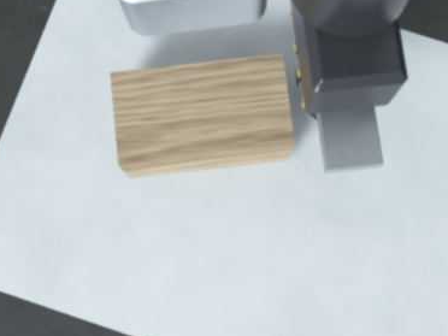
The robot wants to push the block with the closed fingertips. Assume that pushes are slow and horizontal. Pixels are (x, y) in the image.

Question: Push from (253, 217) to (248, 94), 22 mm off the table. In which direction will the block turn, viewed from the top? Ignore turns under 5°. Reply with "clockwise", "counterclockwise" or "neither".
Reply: counterclockwise
